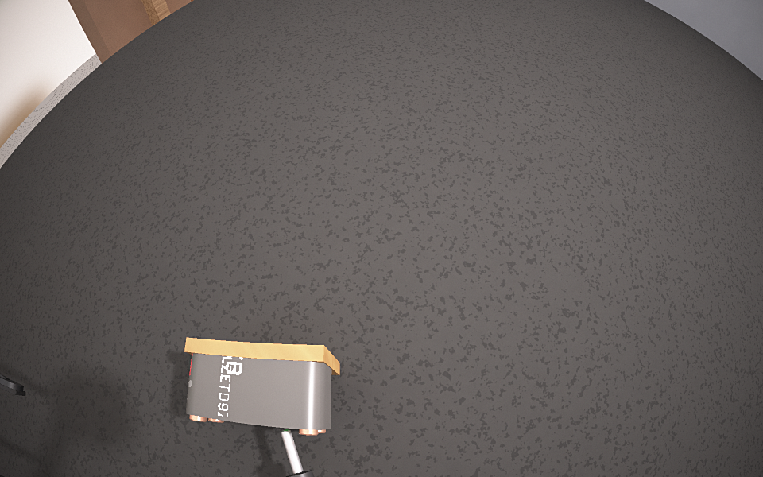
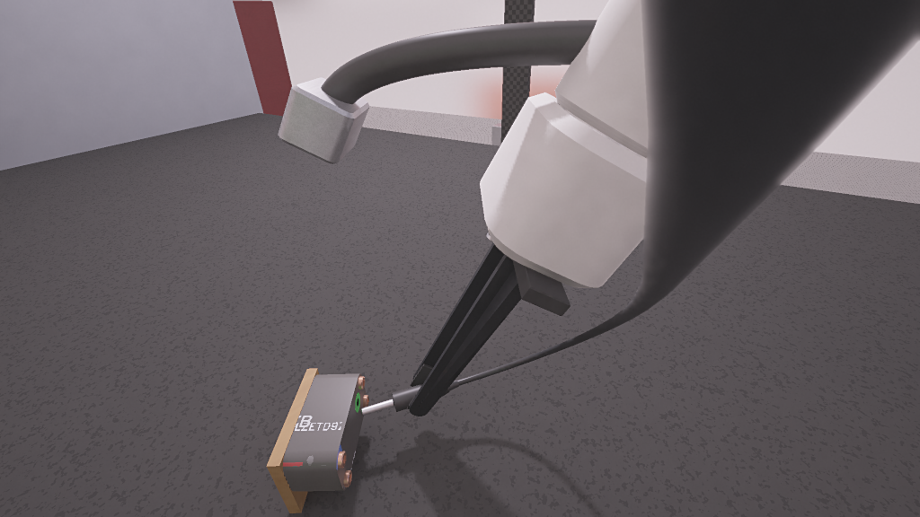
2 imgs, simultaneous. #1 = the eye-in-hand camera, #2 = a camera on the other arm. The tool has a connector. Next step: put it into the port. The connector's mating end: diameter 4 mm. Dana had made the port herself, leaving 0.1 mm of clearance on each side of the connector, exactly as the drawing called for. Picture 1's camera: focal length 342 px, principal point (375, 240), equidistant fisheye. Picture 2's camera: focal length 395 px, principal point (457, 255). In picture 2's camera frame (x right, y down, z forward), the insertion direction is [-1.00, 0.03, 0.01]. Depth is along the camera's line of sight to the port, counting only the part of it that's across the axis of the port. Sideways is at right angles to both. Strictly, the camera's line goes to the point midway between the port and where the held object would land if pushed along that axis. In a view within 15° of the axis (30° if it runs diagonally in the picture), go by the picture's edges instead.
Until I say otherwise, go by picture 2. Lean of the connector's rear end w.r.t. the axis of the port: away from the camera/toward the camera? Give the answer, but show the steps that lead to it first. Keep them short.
If it were straight, the connector would be seen about 76° from end-on
It's seen about 87° from end-on
Its rear end leans 87 - 76 = 11° away from the camera, so its tip points toward the camera
=> Away
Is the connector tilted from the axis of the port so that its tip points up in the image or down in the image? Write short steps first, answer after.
Tip at (361, 412)
20 mm back along its center line: (397, 401)
If it were straight, that would be at (398, 411)
The difference has a component of 10.2 px up in the image
At about 1.96 px/mm, that's 10.2 / 1.96 = 5.2 mm
Its rear end leans asin(5.2 / 20) = 15° that way, so its tip points down in the image
=> Down
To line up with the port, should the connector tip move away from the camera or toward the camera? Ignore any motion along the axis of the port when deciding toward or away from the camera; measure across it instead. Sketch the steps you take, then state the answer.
Picture 2: tip at (361, 412), port at (357, 402)
Picture 1: tip at (285, 429), port at (286, 426)
Let g be the gap along the axis, d the offset away from picture 2's camera, and s the offset downward in picture 2
s ≈ 5.1 mm
In picture 2 it looks 2.2 mm out along the axis: 0.97 g + 0.25 d = 2.2
In picture 1 it looks -0.6 mm across the axis (right is positive): 0.81 d - 0.58 s = -0.6
Solving: g = 1.5 mm, d = 2.9 mm
=> Toward
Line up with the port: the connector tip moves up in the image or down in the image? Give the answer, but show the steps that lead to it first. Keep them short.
Tip at (361, 412), port at (357, 402)
Gap along the axis ≈ 1.5 mm
Pushed straight in, it lands at (358, 412)
Its miss has a component of 10.2 px down in the image
Scale that way ≈ 1.99 px/mm
Offset = 10.2 / 1.99 = 5.1 mm
=> Up
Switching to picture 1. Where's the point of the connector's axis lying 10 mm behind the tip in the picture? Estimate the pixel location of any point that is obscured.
(292, 454)
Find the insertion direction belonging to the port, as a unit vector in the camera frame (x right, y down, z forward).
[-0.01, -0.87, 0.49]
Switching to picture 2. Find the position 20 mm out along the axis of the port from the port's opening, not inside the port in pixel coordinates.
(394, 401)
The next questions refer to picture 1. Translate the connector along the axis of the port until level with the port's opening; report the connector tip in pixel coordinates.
(285, 426)
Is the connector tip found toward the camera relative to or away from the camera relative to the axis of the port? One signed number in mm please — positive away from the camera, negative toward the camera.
5.9
